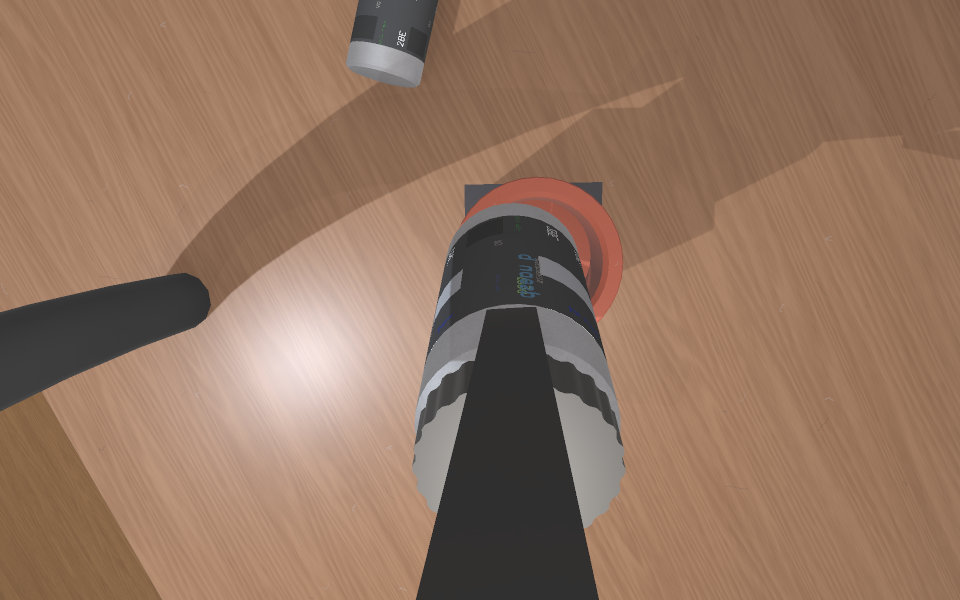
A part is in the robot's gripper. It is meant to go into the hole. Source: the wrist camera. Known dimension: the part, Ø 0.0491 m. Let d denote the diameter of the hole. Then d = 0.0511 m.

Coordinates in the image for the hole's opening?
(536, 263)
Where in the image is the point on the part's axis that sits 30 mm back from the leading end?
(513, 301)
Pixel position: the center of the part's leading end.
(512, 264)
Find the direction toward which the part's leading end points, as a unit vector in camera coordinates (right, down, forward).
[0.04, -0.45, 0.89]
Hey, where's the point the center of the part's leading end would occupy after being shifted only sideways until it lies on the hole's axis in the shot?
(536, 265)
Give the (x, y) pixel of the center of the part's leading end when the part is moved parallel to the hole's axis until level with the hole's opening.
(512, 262)
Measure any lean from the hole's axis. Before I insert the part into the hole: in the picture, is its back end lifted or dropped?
Dropped
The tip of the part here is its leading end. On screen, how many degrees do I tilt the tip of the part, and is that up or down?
20°, down
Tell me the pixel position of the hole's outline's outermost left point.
(470, 263)
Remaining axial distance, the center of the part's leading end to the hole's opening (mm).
Unclear from nearly end-on: probably 0 to 16 mm. A look from the side would settle it.
